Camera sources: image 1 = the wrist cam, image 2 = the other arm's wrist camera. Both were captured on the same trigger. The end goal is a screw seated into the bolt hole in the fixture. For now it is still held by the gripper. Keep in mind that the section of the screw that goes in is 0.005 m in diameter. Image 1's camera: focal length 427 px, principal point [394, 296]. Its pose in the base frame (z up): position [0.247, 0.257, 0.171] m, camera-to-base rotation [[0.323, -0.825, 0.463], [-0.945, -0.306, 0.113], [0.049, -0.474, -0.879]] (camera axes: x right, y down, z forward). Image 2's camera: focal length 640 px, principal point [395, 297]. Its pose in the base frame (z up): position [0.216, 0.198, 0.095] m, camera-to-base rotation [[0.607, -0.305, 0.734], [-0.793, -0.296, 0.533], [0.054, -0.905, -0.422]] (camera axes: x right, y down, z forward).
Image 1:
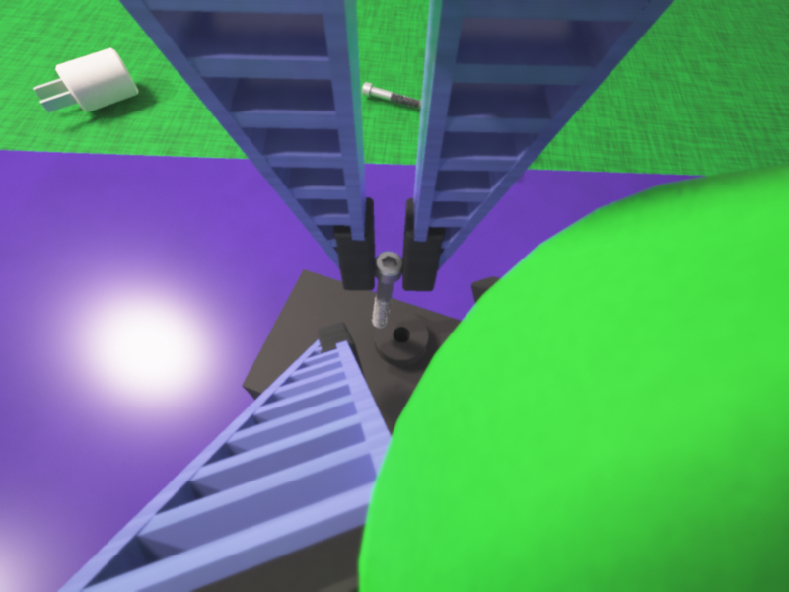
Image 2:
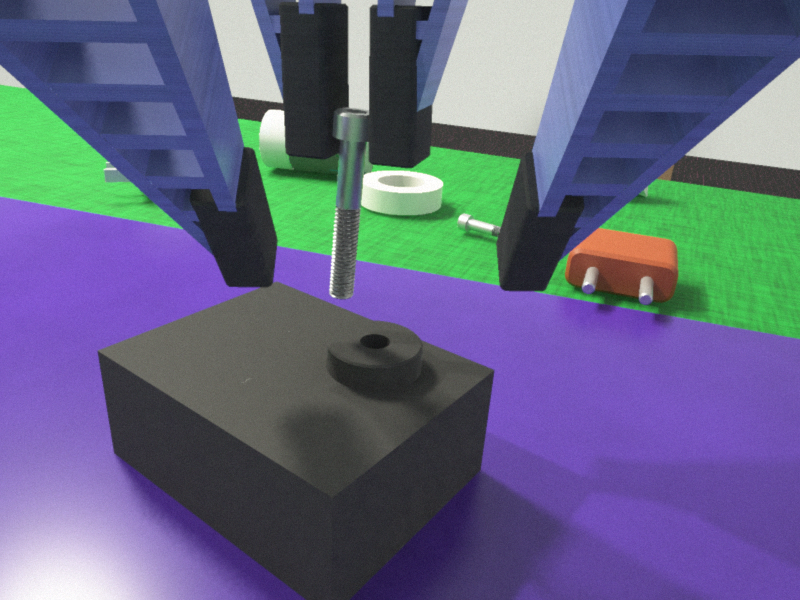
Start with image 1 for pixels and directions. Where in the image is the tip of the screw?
[379, 321]
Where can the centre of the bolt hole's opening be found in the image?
[401, 334]
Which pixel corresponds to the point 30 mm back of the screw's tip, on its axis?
[387, 274]
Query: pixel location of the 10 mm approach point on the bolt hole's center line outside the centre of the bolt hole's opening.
[403, 322]
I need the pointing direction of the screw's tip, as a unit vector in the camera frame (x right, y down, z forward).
[-0.10, 0.48, 0.87]
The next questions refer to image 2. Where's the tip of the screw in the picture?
[341, 294]
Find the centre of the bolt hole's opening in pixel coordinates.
[375, 341]
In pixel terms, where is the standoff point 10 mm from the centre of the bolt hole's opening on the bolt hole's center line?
[377, 296]
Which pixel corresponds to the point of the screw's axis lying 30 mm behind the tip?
[353, 146]
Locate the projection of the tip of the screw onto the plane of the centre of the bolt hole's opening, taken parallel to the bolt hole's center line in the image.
[340, 331]
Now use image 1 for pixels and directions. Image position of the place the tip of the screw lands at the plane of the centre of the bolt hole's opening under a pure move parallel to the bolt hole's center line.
[379, 331]
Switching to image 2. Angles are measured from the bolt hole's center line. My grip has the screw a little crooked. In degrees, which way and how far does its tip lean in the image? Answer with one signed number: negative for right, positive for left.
3°
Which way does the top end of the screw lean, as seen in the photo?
Right
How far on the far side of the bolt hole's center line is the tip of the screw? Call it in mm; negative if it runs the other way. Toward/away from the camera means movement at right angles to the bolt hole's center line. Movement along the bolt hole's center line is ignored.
3.7
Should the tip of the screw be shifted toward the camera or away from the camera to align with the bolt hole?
Toward
